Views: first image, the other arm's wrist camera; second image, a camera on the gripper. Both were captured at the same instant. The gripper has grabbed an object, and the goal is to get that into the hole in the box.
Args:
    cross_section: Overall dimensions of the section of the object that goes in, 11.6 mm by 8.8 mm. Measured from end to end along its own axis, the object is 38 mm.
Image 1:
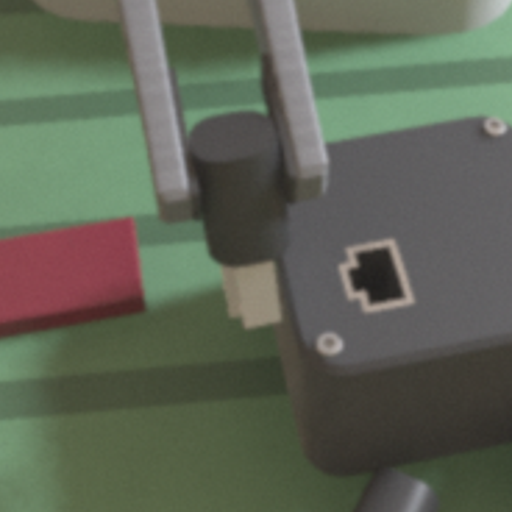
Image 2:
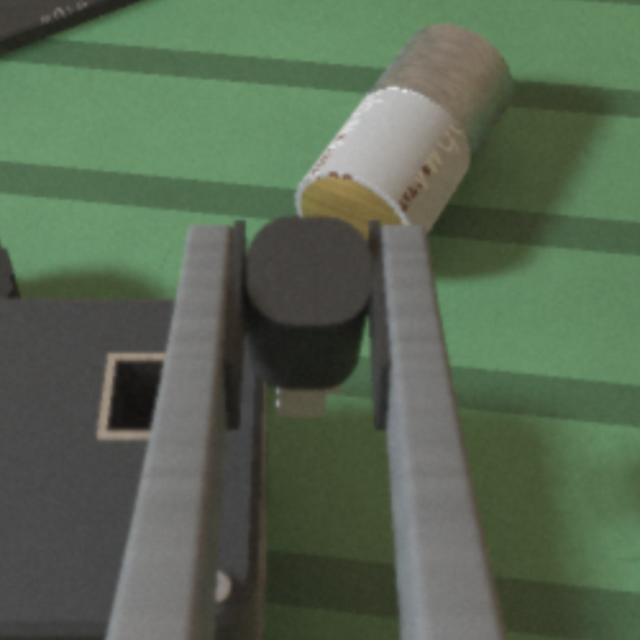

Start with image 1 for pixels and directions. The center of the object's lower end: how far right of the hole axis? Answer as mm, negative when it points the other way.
-22.5
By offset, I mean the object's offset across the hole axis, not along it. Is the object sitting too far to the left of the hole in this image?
Yes
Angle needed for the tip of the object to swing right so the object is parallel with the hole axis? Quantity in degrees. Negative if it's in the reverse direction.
-4
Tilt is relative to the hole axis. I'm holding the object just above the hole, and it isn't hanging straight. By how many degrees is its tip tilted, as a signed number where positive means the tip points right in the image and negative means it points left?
4°
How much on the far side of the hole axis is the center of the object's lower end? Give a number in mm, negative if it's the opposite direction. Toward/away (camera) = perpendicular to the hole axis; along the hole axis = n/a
-6.8
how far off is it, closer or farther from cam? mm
closer, 6.8 mm
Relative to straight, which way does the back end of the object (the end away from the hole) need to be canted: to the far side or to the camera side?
Camera side
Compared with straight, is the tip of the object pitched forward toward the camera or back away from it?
The tip is pitched forward toward the camera.
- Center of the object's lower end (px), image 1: (258, 303)
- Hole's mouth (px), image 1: (379, 275)
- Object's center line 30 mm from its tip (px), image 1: (238, 173)
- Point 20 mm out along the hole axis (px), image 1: (382, 211)
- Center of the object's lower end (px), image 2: (300, 377)
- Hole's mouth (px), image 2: (135, 395)
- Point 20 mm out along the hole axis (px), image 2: (121, 310)
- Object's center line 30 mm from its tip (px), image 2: (307, 296)
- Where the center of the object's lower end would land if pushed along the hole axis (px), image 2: (300, 384)
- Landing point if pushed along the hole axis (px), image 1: (258, 308)
